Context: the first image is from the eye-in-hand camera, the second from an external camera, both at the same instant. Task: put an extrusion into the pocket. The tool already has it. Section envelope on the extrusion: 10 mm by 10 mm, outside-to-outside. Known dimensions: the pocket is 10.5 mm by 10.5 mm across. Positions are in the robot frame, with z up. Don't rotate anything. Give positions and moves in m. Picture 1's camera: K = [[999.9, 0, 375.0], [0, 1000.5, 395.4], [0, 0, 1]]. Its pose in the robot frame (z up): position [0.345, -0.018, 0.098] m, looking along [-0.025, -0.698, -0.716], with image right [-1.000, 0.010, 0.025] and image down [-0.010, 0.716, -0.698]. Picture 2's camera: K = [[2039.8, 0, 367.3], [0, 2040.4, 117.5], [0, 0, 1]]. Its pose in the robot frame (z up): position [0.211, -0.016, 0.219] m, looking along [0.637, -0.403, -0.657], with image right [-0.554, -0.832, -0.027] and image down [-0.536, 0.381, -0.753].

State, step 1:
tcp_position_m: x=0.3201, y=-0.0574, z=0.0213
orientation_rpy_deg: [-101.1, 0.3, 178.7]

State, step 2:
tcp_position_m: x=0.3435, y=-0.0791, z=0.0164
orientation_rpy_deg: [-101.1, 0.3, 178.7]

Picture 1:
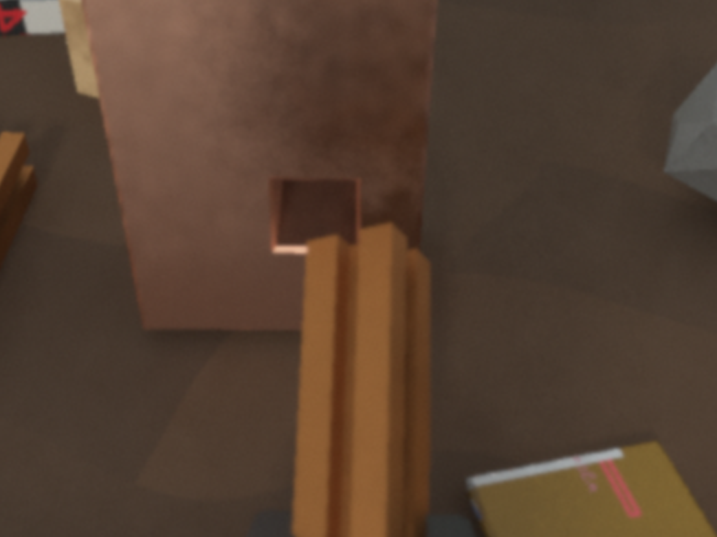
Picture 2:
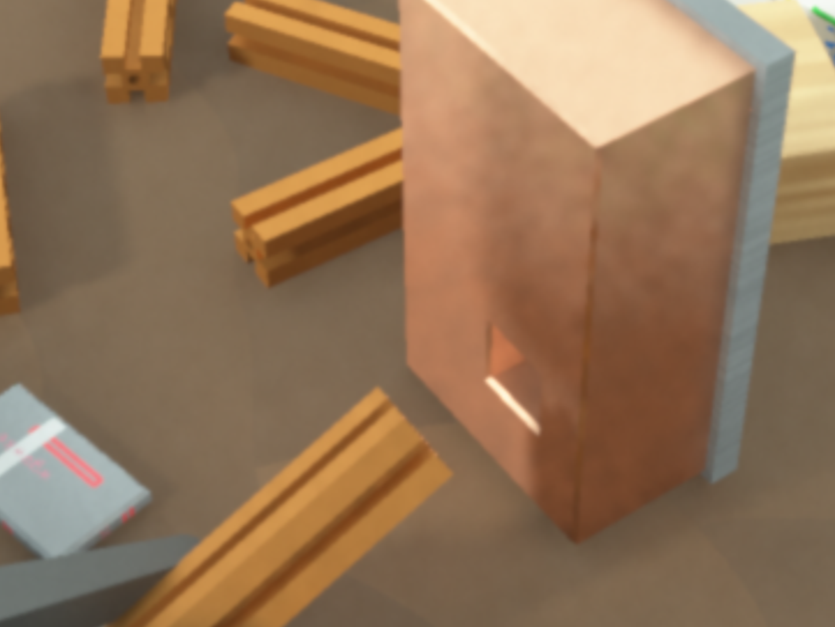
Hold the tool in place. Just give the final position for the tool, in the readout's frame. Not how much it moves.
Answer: x=0.3435, y=-0.0791, z=0.0164
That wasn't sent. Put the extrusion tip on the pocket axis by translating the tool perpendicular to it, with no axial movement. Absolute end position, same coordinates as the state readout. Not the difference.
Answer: x=0.3502, y=-0.0791, z=0.0069
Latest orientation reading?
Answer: [-101.1, 0.3, 178.7]
